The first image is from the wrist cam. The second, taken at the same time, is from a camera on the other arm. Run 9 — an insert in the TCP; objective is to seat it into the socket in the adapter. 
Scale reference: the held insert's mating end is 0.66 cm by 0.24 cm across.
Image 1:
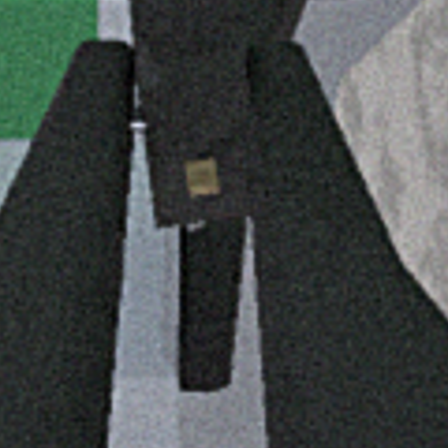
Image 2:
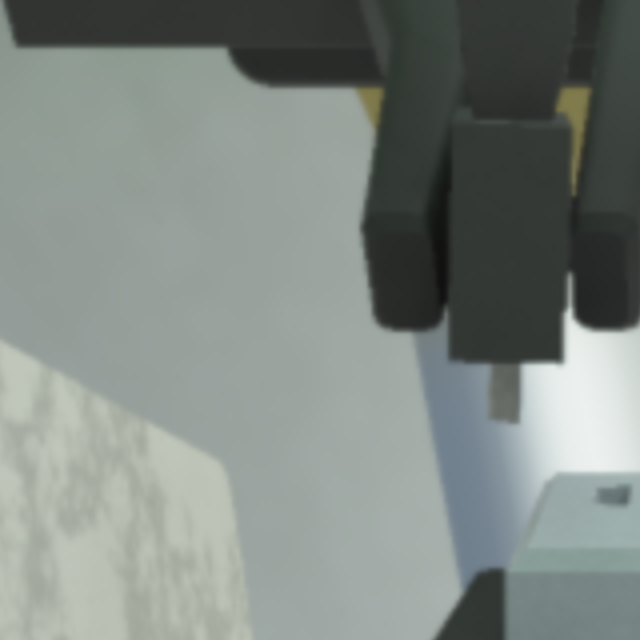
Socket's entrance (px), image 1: (109, 273)
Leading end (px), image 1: (197, 201)
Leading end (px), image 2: (504, 412)
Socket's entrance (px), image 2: (612, 495)
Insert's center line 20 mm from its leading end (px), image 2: (511, 154)
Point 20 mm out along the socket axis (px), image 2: (610, 246)
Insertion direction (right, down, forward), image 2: [0.00, 0.99, 0.13]
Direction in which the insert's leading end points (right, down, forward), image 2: [-0.06, 0.98, 0.21]
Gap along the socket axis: 7.4 mm
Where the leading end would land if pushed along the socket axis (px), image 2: (505, 504)
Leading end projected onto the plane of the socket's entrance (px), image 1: (196, 245)

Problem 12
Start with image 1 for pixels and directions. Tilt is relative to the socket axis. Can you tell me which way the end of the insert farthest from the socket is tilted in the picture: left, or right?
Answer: Left

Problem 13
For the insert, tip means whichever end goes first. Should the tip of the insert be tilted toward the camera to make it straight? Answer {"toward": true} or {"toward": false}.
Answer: {"toward": false}

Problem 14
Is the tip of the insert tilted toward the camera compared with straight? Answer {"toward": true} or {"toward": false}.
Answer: {"toward": true}

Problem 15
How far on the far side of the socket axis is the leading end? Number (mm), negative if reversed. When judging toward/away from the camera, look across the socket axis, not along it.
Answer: 2.5

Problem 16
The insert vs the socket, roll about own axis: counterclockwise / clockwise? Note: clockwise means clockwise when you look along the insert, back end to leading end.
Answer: Counterclockwise

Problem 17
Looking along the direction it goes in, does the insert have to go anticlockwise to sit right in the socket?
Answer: No
